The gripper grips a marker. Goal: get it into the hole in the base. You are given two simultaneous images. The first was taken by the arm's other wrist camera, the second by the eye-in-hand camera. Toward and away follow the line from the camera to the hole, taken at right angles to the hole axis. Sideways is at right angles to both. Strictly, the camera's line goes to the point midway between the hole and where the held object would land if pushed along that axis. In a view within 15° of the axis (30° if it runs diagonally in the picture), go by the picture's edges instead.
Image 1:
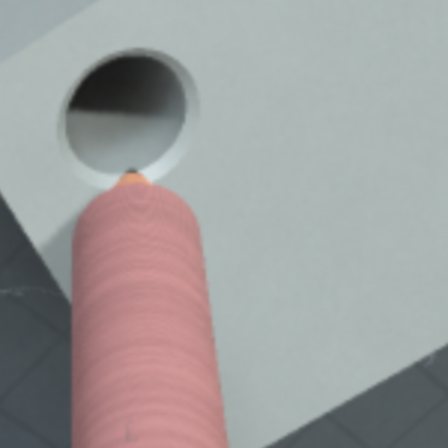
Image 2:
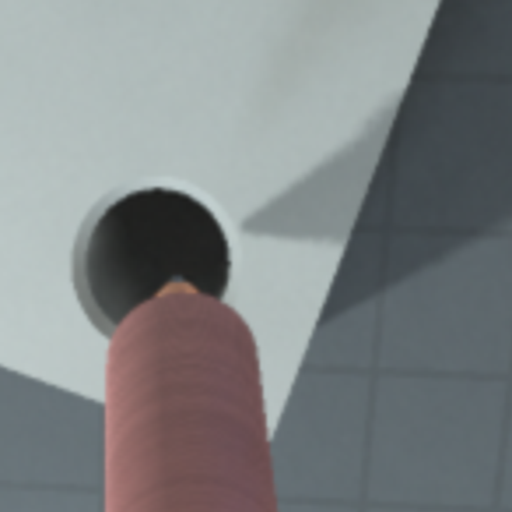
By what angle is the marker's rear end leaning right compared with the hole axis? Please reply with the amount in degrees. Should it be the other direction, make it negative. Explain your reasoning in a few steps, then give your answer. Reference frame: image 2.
Leading end at [177, 283]
30 mm back along its center line: [185, 425]
If it were straight, that would be at [146, 354]
The difference has a component of 40.5 px right
At about 11.0 px/mm, that's 40.5 / 11.0 = 3.7 mm
Its rear end leans asin(3.7 / 30) = 7° that way, so its leading end points left
So: 7

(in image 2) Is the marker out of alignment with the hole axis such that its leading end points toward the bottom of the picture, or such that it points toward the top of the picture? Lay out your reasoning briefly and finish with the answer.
Leading end at [177, 283]
30 mm back along its center line: [185, 425]
If it were straight, that would be at [146, 354]
The difference has a component of 72.0 px toward the bottom of the picture
At about 11.14 px/mm, that's 72.0 / 11.14 = 6.5 mm
Its rear end leans asin(6.5 / 30) = 13° that way, so its leading end points toward the top of the picture
So: Up

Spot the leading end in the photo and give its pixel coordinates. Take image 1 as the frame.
[131, 173]

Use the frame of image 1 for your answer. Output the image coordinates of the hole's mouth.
[129, 121]

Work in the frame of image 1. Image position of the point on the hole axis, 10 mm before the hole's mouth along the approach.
[150, 159]

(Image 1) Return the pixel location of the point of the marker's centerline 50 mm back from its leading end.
[146, 394]

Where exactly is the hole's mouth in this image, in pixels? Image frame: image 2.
[156, 267]

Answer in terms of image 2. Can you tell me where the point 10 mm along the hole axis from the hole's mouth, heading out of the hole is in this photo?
[146, 287]

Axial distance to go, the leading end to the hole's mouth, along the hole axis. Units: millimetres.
8.6 mm

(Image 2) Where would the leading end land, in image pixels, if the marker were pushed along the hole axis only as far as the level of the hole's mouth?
[184, 266]

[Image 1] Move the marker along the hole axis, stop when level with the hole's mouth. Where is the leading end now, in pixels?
[113, 140]
